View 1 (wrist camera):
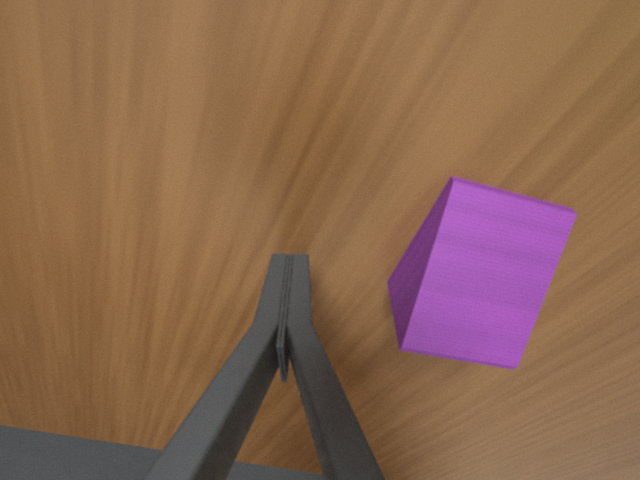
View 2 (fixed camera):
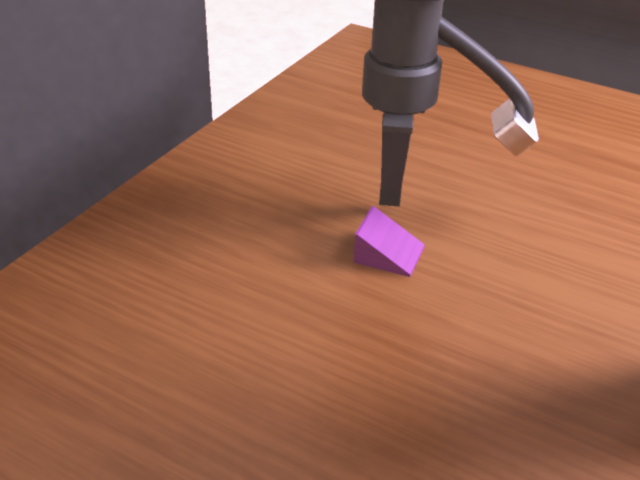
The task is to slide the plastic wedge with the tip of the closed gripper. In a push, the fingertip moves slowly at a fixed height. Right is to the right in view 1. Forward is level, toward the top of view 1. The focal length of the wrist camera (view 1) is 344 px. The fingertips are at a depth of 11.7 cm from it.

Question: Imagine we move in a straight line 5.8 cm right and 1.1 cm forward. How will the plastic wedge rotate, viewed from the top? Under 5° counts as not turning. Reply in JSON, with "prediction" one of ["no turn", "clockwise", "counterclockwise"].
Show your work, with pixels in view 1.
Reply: The push goes from (291, 273) to (472, 250).
In view 1, it goes mostly right.
The center of mass is at (469, 282).
The push's line passes above the center of mass.
Pushing right, above the center of mass, turns it clockwise.
Answer: {"prediction": "clockwise"}

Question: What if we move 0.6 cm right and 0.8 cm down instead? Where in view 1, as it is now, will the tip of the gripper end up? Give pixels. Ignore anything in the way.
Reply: (309, 257)

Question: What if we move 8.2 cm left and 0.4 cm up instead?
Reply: (44, 281)

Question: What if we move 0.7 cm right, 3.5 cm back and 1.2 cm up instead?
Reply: (312, 359)

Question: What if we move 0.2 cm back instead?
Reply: (291, 278)

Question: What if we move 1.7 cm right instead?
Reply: (342, 274)
